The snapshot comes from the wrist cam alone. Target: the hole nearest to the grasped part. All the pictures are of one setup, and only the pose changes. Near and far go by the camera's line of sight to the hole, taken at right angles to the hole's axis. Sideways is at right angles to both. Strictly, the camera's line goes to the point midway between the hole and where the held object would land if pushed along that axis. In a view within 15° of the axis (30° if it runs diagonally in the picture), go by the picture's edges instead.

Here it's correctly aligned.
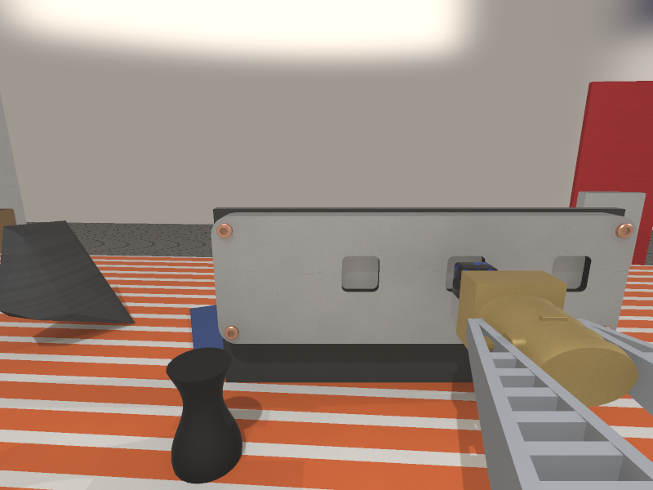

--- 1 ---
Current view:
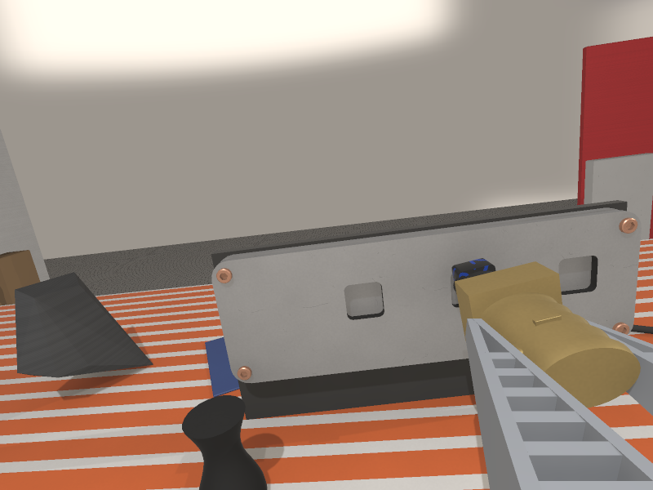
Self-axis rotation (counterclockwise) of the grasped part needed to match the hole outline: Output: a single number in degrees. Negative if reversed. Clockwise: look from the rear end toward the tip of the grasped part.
-8
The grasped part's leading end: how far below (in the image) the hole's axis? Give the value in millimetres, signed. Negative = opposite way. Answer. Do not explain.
-5
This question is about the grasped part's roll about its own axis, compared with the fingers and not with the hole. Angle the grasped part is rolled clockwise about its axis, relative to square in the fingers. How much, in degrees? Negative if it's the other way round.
-15

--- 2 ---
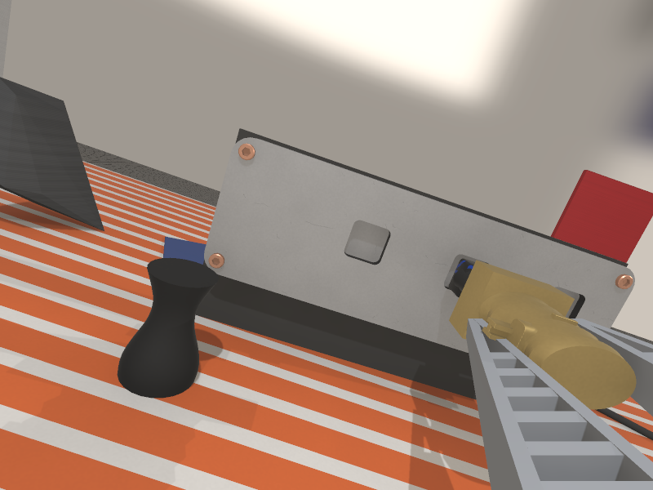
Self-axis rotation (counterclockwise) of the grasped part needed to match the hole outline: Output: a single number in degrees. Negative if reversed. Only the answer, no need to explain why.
0
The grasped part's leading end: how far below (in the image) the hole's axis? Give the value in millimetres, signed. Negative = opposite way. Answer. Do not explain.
0
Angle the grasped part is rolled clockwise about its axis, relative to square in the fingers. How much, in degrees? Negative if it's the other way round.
19

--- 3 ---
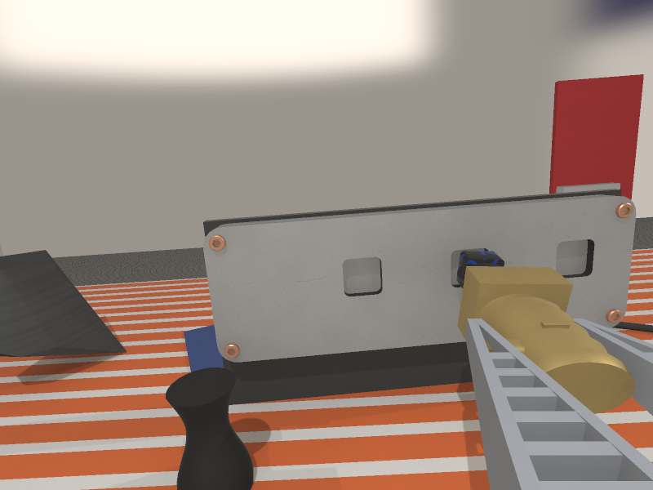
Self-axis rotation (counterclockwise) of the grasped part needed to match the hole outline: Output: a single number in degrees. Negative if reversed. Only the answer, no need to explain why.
4
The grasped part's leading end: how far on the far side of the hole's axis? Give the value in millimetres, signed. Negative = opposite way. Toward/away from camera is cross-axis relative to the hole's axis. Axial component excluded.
1
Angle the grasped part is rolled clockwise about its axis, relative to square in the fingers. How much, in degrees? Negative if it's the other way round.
0

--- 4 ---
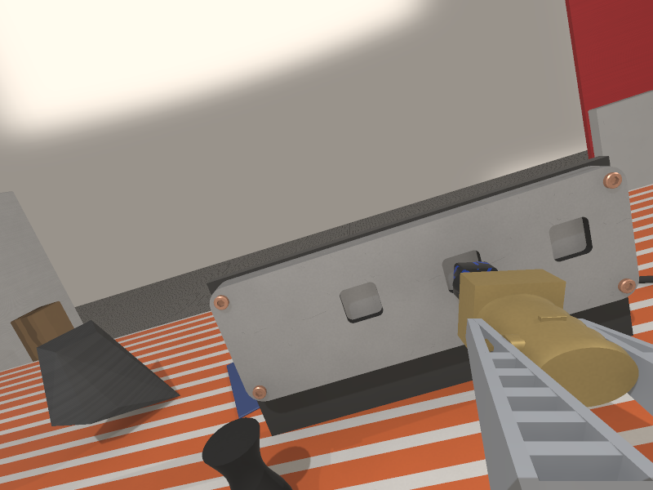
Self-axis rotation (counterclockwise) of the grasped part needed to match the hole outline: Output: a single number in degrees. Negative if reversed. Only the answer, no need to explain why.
15
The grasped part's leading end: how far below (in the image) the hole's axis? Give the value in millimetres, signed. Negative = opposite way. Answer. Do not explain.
2
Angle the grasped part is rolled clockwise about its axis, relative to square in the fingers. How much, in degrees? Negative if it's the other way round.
-3

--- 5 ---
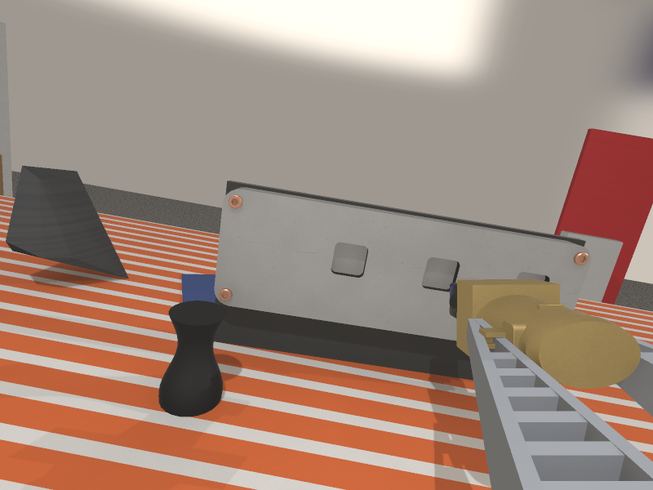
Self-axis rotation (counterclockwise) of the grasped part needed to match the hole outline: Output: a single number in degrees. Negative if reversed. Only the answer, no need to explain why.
-9
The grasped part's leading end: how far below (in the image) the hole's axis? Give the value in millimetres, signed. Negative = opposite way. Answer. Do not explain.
2
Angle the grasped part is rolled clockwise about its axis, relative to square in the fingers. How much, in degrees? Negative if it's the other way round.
0

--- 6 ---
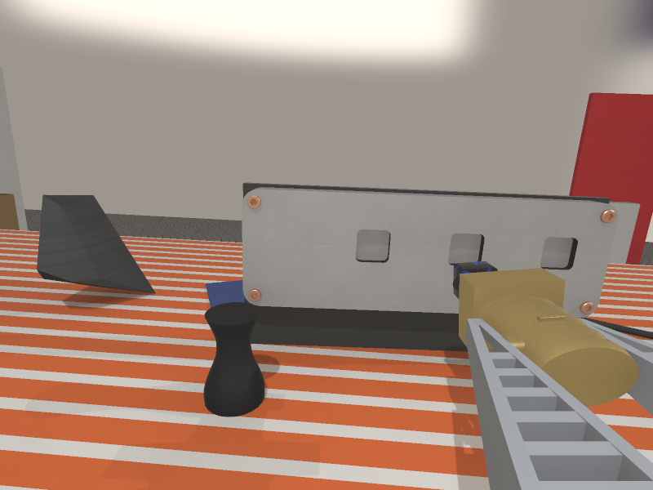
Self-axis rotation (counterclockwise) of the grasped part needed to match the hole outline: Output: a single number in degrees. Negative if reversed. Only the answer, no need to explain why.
-7
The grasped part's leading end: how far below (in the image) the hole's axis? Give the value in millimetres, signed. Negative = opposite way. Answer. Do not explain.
5
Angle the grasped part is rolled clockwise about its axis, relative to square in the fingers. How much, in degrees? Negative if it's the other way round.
-4

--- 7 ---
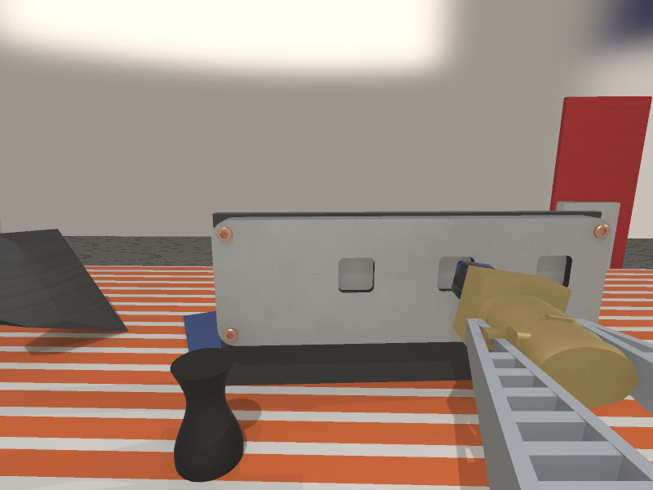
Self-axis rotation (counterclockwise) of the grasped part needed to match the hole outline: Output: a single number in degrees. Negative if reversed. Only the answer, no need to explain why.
9
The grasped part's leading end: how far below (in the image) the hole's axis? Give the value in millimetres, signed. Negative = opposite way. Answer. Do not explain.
-2
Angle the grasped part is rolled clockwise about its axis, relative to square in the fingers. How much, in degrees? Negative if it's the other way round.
9
